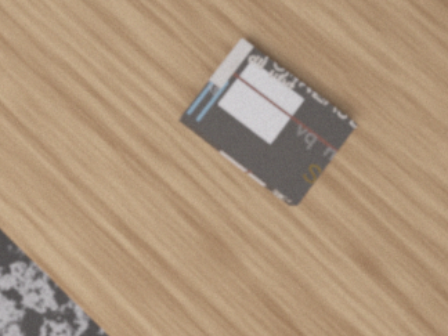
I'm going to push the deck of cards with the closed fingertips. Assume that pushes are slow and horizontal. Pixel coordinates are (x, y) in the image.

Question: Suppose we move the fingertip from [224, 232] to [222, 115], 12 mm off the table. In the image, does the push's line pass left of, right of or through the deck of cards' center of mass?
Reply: Left of it

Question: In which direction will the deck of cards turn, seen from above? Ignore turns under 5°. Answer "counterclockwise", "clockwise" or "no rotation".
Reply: clockwise
